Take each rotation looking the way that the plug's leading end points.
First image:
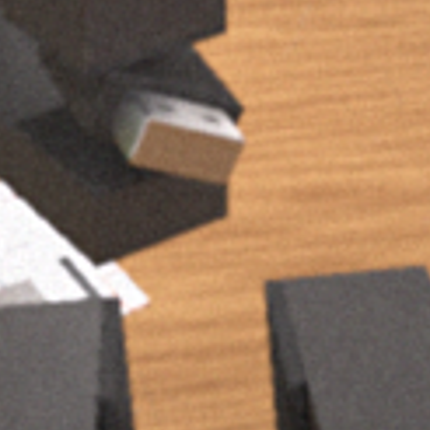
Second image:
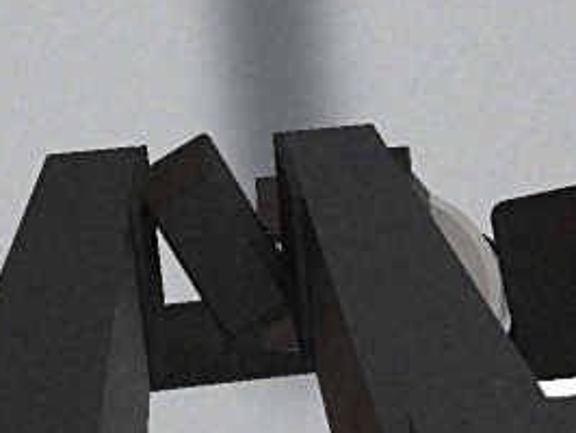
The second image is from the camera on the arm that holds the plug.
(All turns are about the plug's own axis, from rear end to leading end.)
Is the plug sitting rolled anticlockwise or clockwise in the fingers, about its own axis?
Anticlockwise

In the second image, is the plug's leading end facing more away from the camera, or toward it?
Away

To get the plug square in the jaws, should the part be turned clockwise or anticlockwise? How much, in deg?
26° clockwise
